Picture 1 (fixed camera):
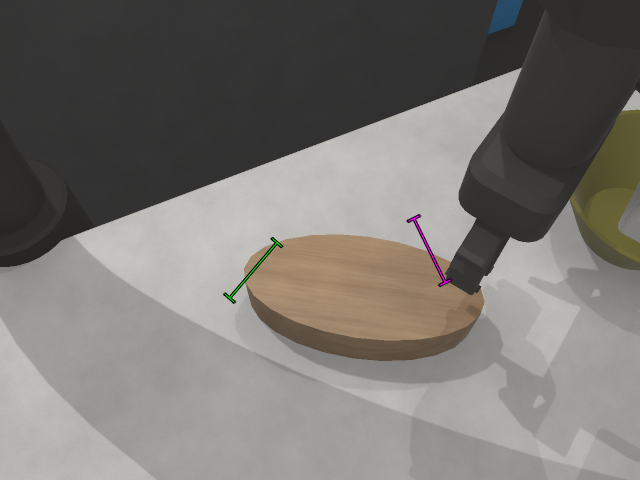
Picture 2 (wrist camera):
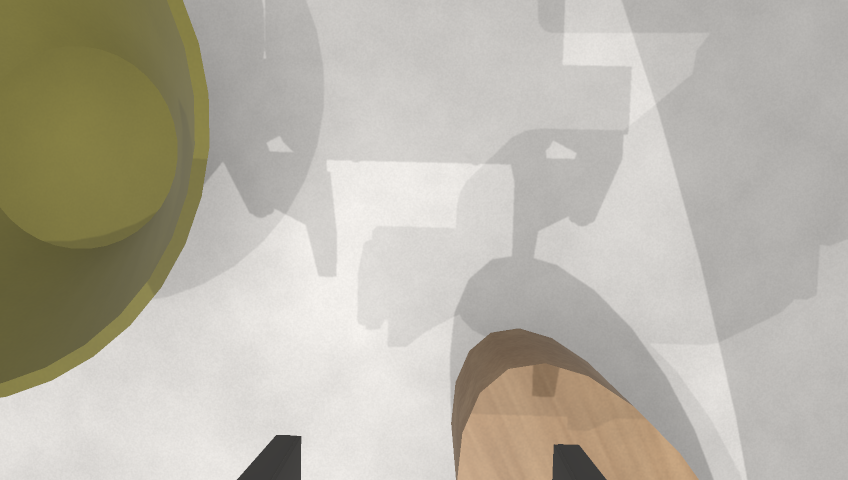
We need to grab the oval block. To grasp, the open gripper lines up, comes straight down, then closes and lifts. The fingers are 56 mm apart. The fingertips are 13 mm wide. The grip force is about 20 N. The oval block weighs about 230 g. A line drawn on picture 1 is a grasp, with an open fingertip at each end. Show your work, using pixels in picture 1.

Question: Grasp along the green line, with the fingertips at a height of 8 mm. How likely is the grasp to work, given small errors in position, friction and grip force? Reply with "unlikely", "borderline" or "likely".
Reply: Open fingertips: (229, 298) and (276, 242)
Way in: clear.
The fingers overlap it by 35 mm from their tips.
They only catch its edge, so the first finger pushes it aside.
Answer: unlikely
